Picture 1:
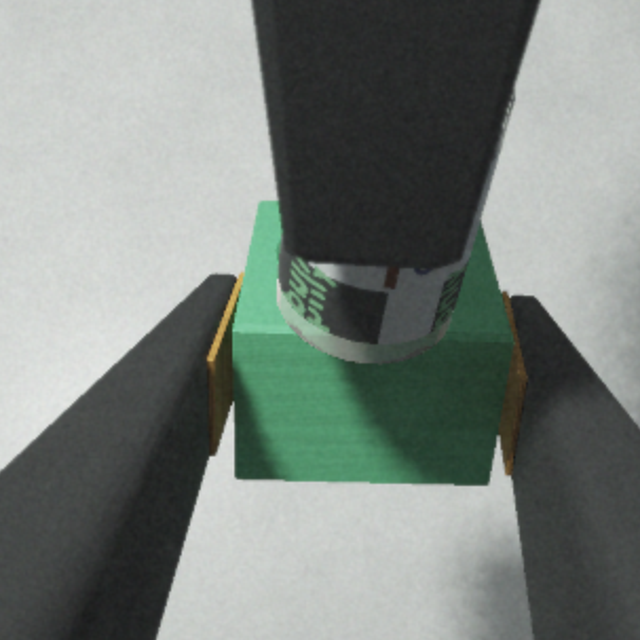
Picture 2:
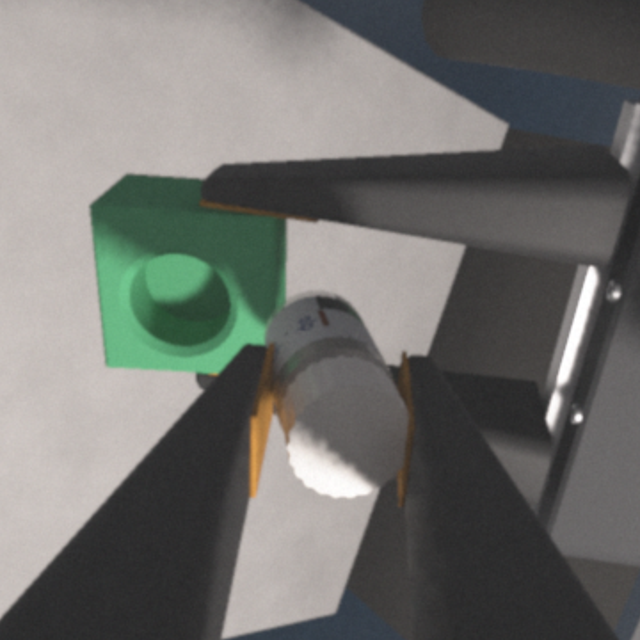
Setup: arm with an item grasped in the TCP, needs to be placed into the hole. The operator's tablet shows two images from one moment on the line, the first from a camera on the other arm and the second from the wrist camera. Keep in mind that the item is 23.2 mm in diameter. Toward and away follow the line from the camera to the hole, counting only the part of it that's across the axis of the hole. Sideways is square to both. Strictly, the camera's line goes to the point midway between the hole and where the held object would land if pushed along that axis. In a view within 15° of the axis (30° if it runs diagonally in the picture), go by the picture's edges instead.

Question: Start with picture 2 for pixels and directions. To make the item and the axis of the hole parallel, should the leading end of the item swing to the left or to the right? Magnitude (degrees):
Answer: Right, 9°

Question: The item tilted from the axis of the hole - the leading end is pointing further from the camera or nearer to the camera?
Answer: Further

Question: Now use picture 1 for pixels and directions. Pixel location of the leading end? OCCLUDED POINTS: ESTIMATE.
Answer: (363, 307)

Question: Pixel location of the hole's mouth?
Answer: (360, 253)

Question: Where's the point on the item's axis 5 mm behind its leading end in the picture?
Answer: (368, 280)

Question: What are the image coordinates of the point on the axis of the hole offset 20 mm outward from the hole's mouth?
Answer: (367, 145)

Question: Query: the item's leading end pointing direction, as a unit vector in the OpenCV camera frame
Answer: [-0.17, 0.74, 0.65]

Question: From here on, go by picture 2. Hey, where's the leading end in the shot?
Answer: (313, 335)

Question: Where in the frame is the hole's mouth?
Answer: (178, 305)

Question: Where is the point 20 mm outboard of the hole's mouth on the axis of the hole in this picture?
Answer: (157, 342)

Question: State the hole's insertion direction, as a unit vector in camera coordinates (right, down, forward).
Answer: [-0.01, -0.45, 0.89]

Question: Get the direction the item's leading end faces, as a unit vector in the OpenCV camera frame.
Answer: [-0.21, -0.38, 0.90]

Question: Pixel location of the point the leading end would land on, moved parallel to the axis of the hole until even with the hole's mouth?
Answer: (316, 315)

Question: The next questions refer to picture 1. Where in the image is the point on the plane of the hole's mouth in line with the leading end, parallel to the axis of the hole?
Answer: (358, 373)

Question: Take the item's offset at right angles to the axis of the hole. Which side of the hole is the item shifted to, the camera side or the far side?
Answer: The camera side, 33.4 mm.

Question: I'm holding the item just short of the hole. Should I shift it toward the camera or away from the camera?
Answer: I should shift it away from the camera.
